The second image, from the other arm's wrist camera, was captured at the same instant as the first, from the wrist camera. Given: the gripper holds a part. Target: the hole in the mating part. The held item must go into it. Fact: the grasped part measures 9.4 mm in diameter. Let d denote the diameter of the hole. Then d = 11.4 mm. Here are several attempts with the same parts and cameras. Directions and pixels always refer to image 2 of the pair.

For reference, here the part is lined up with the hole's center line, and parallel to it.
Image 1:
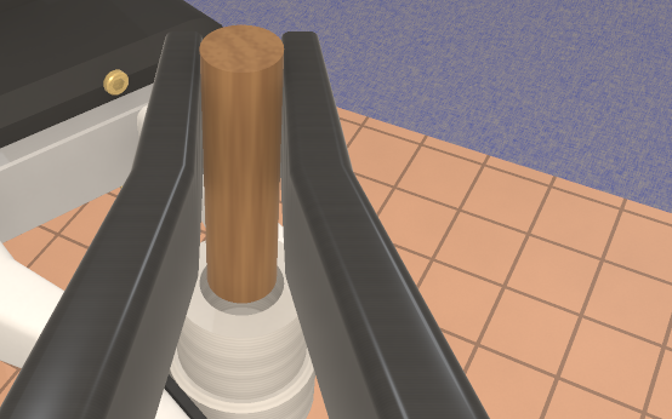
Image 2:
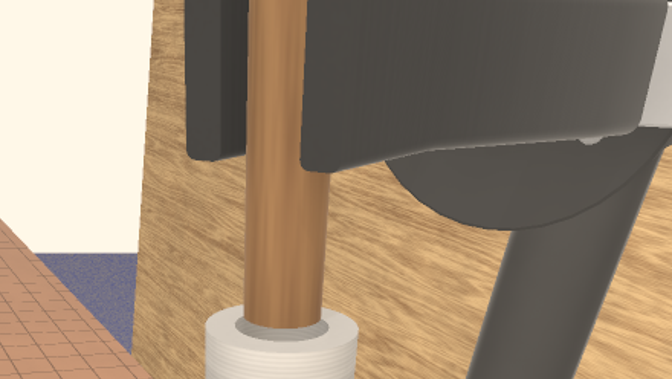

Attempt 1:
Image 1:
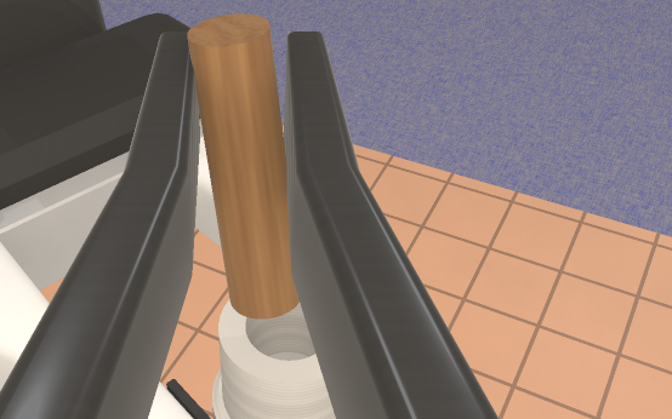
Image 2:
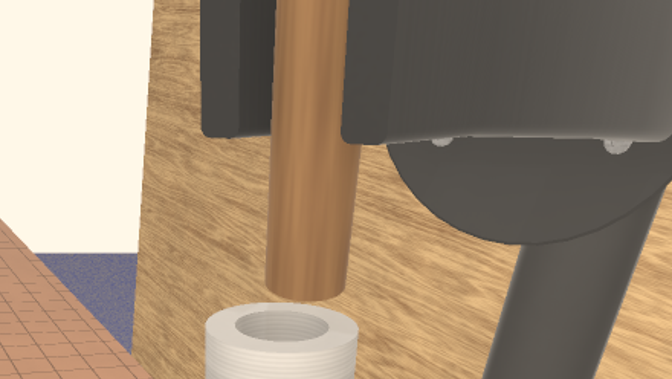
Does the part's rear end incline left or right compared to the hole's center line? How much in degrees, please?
1° right
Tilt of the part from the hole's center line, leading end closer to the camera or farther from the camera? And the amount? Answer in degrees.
10° farther
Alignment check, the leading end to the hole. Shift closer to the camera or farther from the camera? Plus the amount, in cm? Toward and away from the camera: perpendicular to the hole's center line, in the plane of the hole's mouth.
0.14 cm farther
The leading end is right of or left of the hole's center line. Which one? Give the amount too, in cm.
0.25 cm right
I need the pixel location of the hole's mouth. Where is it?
[281, 325]

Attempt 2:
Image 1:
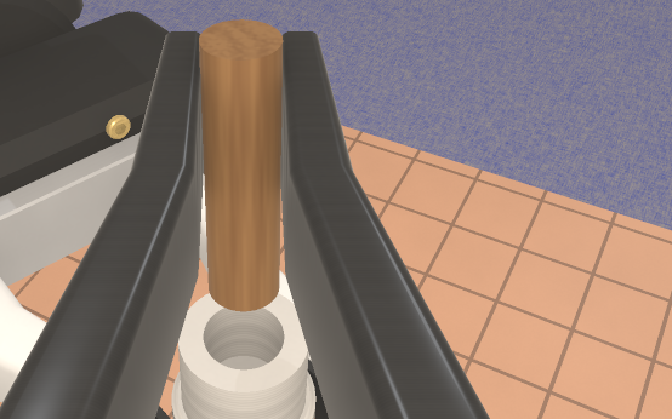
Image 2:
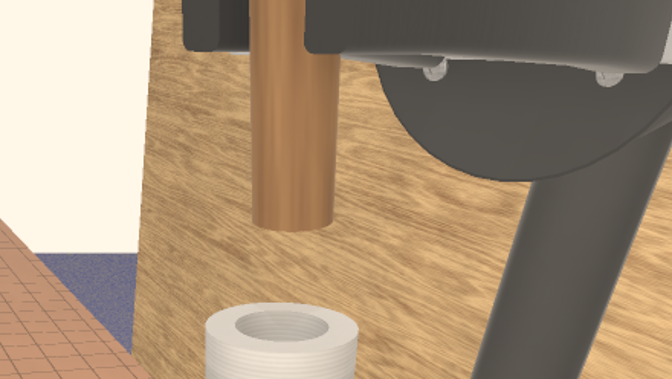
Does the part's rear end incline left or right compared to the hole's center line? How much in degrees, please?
2° left
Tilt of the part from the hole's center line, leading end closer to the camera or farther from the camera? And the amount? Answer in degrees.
5° farther
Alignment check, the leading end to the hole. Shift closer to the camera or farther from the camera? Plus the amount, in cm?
0.14 cm closer
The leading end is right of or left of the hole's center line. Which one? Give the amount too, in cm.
0.07 cm right
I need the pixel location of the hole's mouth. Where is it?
[281, 325]

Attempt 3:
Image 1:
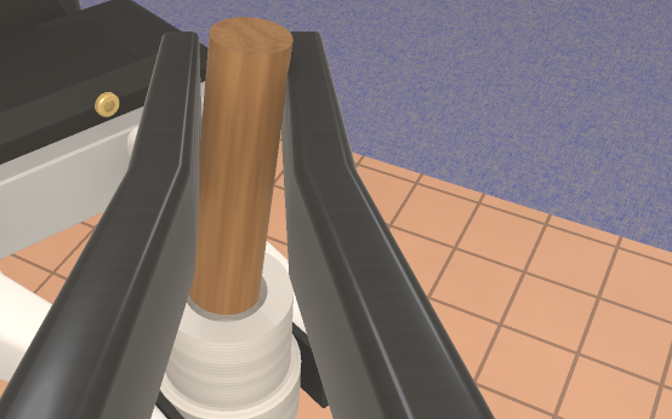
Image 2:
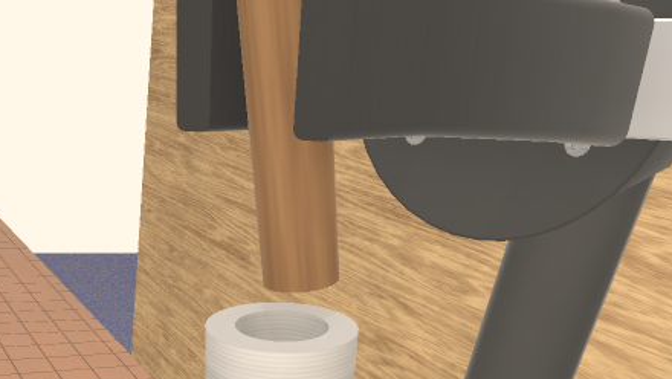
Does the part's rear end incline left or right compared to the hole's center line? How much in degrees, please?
7° left
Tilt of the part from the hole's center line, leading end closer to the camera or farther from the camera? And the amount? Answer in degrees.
2° farther
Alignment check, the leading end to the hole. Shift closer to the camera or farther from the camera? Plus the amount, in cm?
0.38 cm closer
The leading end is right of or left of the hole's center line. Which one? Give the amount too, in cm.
0.21 cm right
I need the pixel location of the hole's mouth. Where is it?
[281, 325]

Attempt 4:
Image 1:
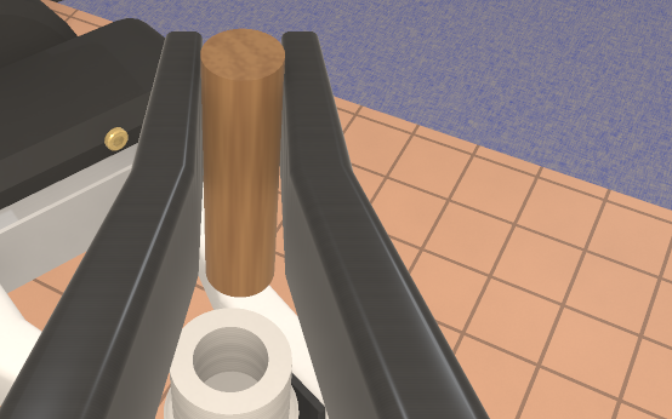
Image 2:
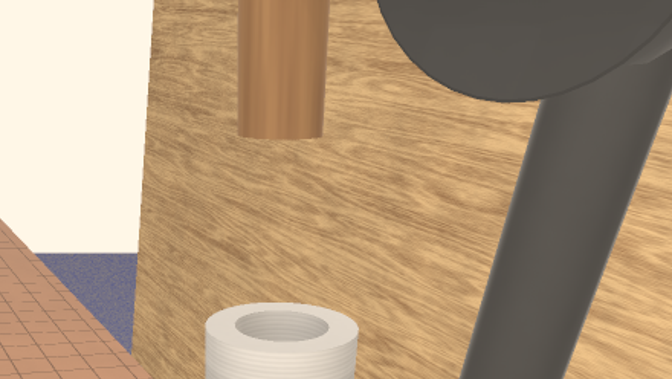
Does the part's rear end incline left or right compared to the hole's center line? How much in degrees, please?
0°
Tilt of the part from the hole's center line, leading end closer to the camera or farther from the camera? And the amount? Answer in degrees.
0°
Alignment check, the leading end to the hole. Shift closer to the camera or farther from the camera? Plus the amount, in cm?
0.11 cm closer
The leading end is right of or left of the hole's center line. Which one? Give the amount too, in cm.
0.11 cm left
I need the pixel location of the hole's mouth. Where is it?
[281, 325]
